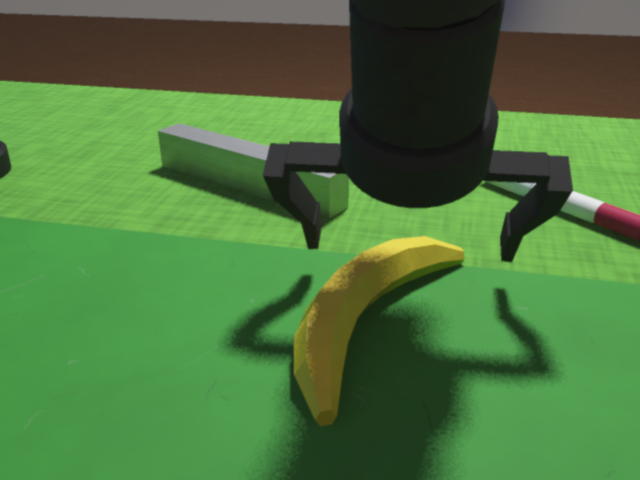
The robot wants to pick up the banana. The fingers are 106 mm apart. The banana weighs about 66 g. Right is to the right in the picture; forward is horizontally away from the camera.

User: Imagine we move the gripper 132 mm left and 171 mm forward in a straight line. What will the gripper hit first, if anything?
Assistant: The steel bar
